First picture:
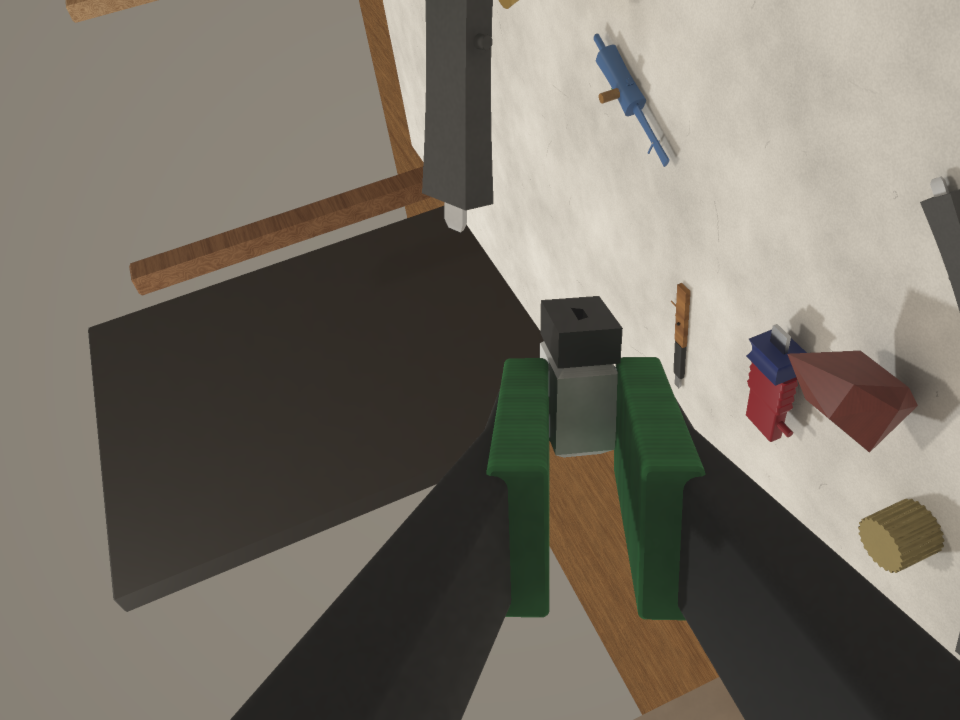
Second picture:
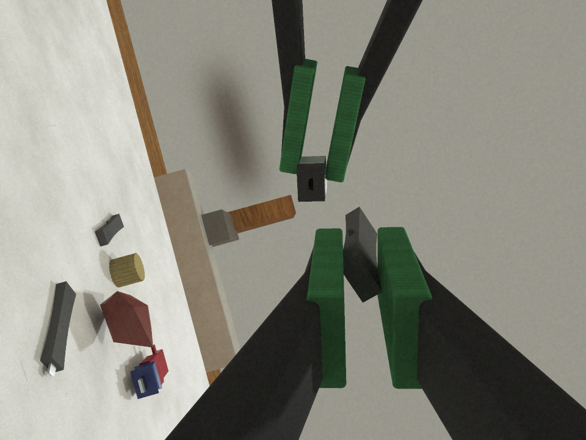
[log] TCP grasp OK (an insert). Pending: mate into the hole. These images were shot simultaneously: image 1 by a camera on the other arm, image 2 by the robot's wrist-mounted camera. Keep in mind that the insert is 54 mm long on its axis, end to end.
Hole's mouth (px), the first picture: x=580, y=313
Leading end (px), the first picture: x=457, y=229
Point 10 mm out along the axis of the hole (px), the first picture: x=582, y=253
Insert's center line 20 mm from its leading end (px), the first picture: x=457, y=102
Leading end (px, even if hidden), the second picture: x=361, y=220
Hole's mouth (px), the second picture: x=310, y=184
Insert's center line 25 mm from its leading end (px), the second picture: x=360, y=242
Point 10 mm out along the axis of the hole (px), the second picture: x=308, y=190
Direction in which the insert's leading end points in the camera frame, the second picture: [0.14, -0.27, 0.95]
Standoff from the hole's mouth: 11.8 mm
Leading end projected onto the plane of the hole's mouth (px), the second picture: x=360, y=211
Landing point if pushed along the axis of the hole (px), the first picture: x=459, y=296

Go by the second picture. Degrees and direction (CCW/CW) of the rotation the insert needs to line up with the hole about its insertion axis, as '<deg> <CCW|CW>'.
31.6 CW

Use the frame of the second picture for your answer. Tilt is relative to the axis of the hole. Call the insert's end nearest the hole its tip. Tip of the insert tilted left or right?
Right

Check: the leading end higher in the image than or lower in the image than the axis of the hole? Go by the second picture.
Lower

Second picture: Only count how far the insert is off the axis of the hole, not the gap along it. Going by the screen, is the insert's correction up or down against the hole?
The correction is up on the screen.

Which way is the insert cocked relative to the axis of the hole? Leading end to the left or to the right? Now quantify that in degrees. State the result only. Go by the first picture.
2.3° left

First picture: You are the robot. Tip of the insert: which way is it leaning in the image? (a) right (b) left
b

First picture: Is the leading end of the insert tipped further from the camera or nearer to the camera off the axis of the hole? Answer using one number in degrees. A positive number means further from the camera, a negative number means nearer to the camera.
1.3

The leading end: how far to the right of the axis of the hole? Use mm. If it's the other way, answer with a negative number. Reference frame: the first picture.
-19.9

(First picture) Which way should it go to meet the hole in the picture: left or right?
Right
